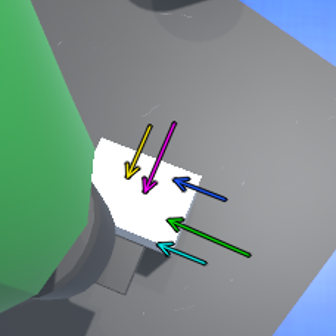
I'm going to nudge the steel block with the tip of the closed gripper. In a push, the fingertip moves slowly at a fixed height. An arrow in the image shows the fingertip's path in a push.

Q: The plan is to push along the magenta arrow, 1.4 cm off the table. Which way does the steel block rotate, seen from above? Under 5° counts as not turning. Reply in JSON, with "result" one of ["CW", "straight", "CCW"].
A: {"result": "straight"}
